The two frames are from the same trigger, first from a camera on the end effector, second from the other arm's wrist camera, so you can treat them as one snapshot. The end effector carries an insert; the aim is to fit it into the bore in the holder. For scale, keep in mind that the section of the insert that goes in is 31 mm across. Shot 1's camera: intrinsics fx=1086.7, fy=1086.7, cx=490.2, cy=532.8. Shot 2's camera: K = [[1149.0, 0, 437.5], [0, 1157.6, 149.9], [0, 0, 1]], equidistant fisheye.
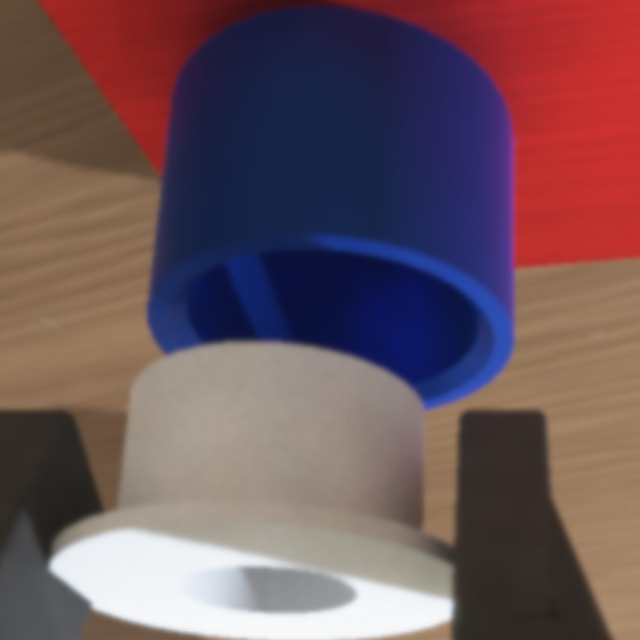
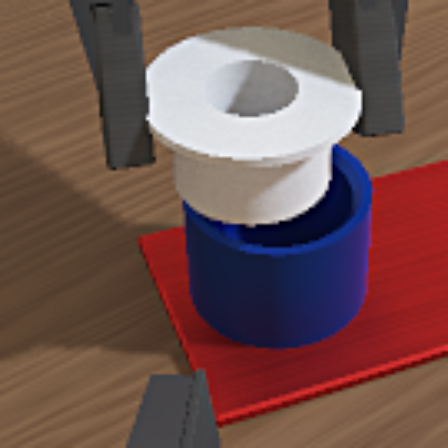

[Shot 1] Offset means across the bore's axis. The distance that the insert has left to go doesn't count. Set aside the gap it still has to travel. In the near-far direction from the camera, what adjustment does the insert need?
Move it nearer the camera.
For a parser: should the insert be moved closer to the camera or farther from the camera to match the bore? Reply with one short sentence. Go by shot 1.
It should be moved closer to the camera.
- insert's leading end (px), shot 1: [281, 412]
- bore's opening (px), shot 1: [334, 340]
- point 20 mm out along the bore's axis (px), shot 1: [325, 515]
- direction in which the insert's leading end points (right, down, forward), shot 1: [0.00, -0.95, 0.33]
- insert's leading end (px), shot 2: [251, 171]
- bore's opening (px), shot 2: [277, 188]
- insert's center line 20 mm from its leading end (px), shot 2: [250, 87]
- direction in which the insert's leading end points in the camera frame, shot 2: [-0.09, 0.78, 0.61]
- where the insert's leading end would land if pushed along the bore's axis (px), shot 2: [252, 200]
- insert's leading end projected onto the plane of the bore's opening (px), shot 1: [286, 352]
